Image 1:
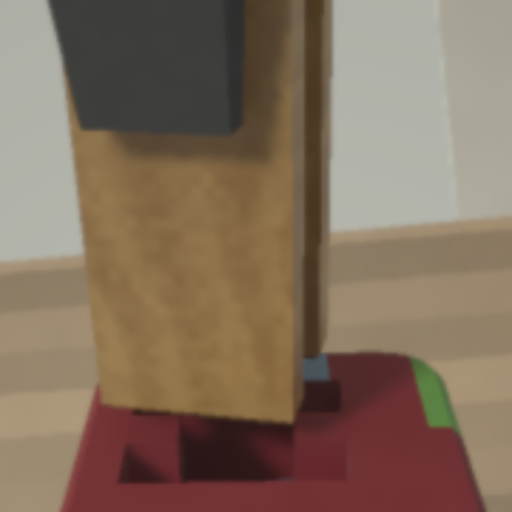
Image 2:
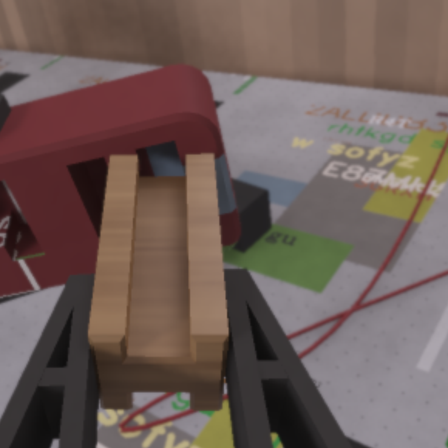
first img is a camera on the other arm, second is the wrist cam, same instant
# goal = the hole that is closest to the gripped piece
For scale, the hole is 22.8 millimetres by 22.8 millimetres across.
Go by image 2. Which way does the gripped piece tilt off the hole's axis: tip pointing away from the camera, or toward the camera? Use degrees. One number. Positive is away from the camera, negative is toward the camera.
-0.7
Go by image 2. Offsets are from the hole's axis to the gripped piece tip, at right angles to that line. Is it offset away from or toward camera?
Toward
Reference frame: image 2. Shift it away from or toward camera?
Away
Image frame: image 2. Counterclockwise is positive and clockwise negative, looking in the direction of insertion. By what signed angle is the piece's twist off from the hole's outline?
-12.8°
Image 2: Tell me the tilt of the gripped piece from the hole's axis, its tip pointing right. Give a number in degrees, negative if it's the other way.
2.6
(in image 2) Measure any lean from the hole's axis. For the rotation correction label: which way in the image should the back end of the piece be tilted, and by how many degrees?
Right, 2.6°
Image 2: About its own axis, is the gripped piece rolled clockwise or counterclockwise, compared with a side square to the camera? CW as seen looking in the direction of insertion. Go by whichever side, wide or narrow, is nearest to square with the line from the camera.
counterclockwise
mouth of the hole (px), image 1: (237, 427)
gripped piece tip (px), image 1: (220, 374)
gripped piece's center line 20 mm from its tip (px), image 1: (212, 191)
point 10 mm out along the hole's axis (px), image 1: (233, 338)
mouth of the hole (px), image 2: (135, 195)
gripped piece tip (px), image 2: (162, 192)
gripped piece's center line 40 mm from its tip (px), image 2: (159, 354)
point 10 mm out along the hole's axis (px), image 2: (135, 226)
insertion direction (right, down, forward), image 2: [0.00, -0.68, 0.73]
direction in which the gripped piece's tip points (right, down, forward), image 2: [0.04, -0.69, 0.72]
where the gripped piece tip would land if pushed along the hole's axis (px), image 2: (162, 182)
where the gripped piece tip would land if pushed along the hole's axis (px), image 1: (222, 400)
